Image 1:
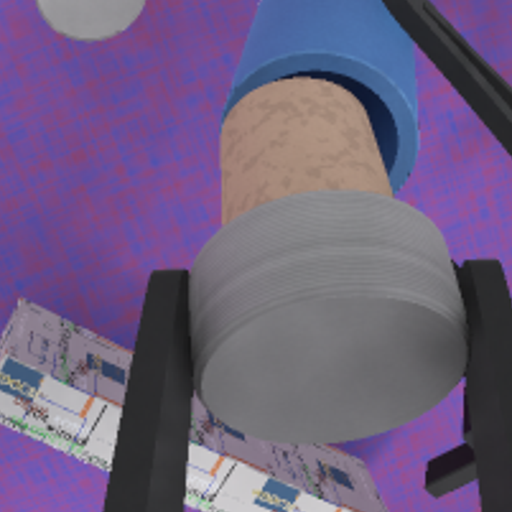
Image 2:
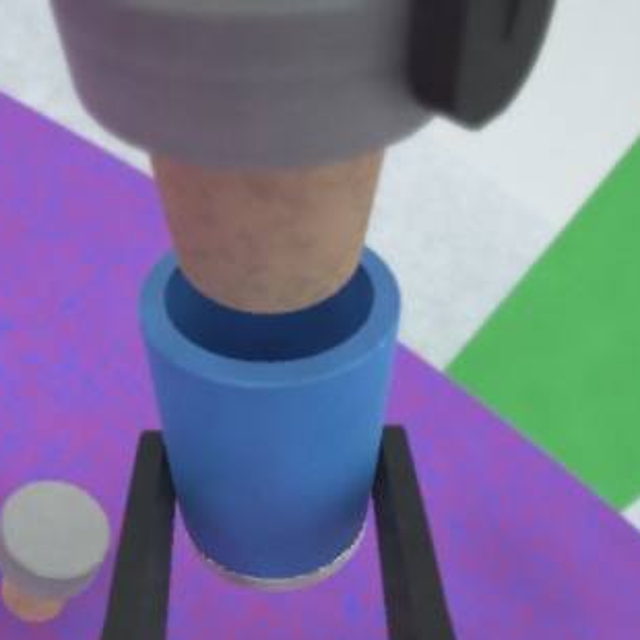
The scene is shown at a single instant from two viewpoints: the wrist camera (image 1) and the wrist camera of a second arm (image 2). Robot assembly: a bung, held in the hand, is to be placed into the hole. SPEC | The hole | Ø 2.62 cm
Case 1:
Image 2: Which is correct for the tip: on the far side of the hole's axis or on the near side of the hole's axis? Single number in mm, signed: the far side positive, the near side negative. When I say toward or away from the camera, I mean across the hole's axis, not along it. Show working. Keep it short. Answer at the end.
Image 2: tip at x=268, y=234, hole at x=269, y=288
Image 1: tip at x=295, y=136, hole at x=318, y=141
Let g be the gap along the axis, d the offset away from image 2's camera, and s the offset to the right in image 2
s ≈ 0.1 mm
In image 2 it looks 6.8 mm out along the axis: 0.78 g + 0.63 d = 6.8
In image 1 it looks -0.3 mm out along the axis: 0.51 g - 0.55 d - 0.67 s = -0.3
Solving: g = 4.8 mm, d = 4.9 mm
So: 4.9

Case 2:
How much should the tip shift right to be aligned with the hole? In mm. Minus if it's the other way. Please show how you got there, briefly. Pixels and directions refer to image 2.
Tip at x=268, y=234, hole at x=269, y=288
Gap along the axis ≈ 4.8 mm
Pushed straight in, it lands at x=269, y=265
Its miss has a component of 0.9 px right
Scale that way ≈ 7.94 px/mm
Offset = 0.9 / 7.94 = 0.1 mm
So: -0.1

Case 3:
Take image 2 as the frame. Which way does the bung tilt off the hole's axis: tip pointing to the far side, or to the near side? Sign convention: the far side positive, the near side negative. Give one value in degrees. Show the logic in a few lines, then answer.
If it were straight, the bung would be seen about 55° from end-on
It's seen about 39° from end-on
Its back end leans 55 - 39 = 16° to the near side, so its tip points to the far side
So: 16
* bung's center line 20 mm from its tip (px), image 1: x=311, y=229
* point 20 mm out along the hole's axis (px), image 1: x=309, y=211
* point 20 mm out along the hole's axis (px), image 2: x=265, y=146
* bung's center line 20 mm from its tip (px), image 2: x=266, y=115
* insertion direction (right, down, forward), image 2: [0.02, 0.56, 0.83]
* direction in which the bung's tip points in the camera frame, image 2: [0.01, 0.31, 0.95]
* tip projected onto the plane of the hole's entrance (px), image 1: x=298, y=122

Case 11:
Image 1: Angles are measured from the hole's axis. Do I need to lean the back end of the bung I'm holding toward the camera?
Yes.

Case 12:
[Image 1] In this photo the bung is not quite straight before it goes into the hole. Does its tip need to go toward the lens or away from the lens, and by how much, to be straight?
Away from the lens, 10°

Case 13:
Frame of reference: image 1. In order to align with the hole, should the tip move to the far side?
yes
